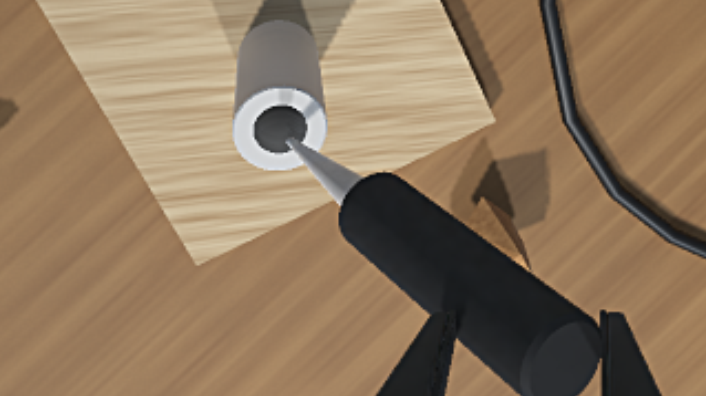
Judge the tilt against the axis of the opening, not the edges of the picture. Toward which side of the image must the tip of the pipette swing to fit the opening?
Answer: Right

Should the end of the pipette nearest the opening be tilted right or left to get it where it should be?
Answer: right

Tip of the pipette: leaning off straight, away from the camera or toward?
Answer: Away

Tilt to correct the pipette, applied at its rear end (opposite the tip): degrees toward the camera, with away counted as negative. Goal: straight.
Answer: -2°

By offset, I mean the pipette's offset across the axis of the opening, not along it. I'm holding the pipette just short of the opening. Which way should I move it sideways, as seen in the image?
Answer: Left.

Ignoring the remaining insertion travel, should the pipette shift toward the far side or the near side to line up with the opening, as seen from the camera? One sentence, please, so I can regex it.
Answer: It should shift toward the near side.
